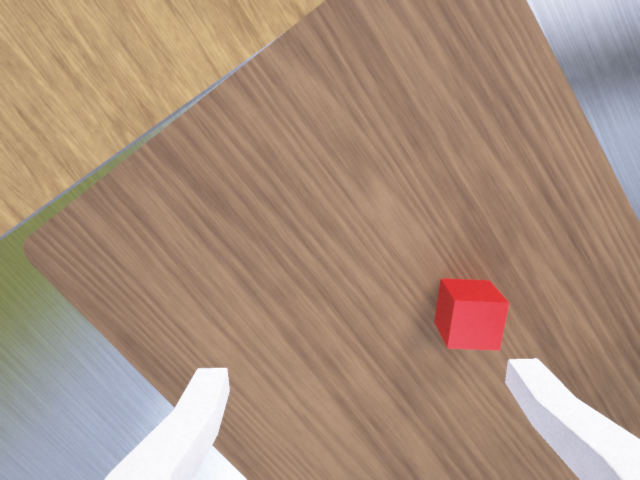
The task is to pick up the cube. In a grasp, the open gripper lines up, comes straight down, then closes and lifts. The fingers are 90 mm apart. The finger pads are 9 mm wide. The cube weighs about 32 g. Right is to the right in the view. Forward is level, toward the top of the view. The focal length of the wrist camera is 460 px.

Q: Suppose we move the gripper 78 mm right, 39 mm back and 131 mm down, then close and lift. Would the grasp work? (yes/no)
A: yes

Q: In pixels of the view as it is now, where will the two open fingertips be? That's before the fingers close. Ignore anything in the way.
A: [394, 303] and [539, 299]

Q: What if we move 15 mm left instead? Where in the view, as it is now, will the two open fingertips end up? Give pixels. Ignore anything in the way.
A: [182, 380] and [460, 372]

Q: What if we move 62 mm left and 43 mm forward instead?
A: [6, 257] and [314, 248]
